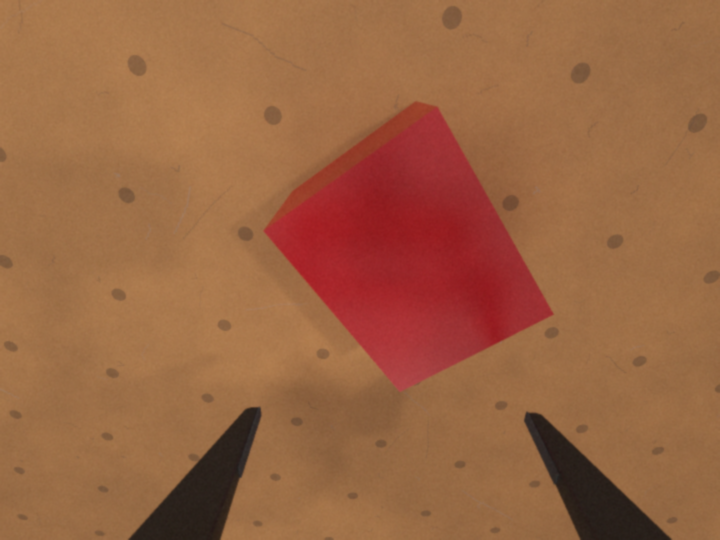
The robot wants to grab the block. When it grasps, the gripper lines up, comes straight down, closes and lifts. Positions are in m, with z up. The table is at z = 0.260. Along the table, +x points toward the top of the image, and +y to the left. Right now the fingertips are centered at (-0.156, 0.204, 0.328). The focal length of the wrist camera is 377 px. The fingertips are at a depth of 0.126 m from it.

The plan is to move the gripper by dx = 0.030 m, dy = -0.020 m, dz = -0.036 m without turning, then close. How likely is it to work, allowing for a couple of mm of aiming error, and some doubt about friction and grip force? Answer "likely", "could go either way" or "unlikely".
could go either way
